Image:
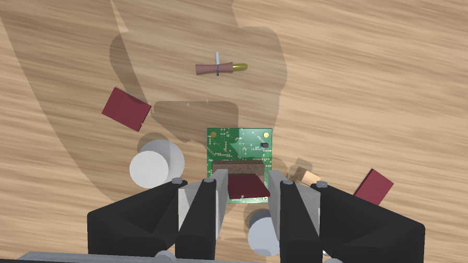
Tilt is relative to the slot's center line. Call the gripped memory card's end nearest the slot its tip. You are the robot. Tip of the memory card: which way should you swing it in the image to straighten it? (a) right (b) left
a

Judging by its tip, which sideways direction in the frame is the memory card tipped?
Left

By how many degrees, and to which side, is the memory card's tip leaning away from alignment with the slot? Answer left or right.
6 degrees, left

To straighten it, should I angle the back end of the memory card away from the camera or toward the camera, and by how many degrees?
Toward the camera, 2 degrees

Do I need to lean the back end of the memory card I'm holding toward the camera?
Yes.

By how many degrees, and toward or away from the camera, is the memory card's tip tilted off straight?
2 degrees, toward the camera.

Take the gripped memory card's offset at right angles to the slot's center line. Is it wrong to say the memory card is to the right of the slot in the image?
No

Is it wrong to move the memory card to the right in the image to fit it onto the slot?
Yes

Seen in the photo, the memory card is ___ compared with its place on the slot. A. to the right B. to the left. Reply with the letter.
A
